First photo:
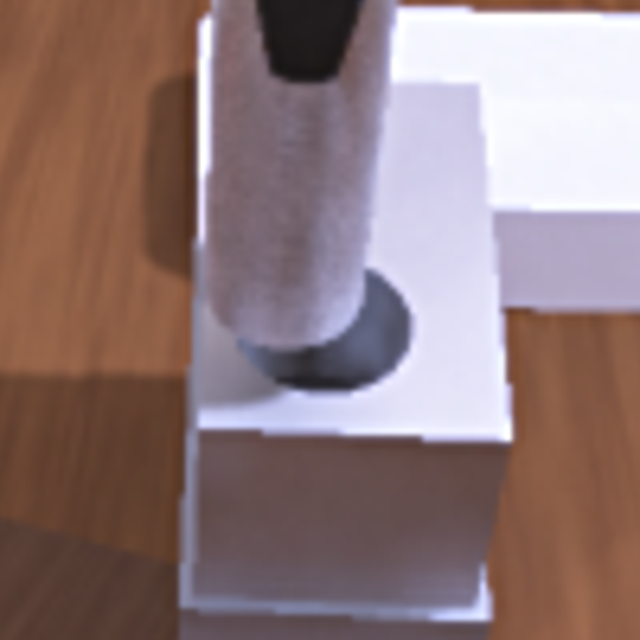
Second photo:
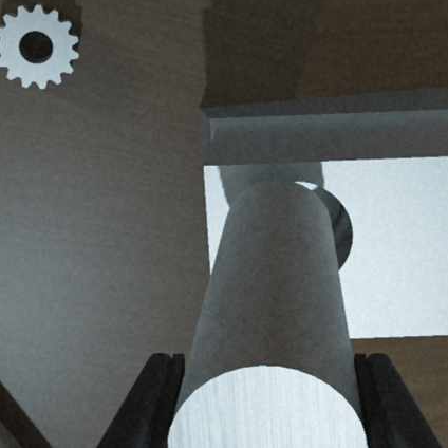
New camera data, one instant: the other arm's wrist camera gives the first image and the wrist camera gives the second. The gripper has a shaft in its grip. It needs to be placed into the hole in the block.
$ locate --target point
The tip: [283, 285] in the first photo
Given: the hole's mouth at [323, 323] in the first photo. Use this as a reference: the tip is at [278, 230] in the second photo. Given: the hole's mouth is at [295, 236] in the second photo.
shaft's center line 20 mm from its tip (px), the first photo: [289, 201]
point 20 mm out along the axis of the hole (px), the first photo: [330, 241]
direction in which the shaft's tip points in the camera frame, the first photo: [-0.01, 0.67, 0.74]
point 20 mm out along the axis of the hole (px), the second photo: [298, 267]
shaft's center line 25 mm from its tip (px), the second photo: [275, 273]
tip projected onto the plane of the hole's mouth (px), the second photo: [277, 211]
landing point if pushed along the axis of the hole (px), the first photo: [279, 342]
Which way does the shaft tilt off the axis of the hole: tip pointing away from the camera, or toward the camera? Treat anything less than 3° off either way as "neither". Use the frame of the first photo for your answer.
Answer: neither
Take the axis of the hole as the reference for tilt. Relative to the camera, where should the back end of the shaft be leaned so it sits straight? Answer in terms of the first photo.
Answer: Away from the camera
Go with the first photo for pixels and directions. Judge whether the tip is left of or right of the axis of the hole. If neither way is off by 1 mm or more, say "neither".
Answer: left
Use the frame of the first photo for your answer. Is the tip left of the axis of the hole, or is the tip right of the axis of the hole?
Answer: left
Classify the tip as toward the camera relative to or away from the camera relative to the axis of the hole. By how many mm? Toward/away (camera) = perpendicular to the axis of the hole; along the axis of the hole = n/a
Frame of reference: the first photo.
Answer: 5.0 mm toward
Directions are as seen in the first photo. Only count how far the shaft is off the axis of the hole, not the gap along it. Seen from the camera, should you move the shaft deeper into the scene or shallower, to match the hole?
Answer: Deeper
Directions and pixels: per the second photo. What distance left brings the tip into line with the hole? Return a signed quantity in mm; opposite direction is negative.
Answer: -4.3
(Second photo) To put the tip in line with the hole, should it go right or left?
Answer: right
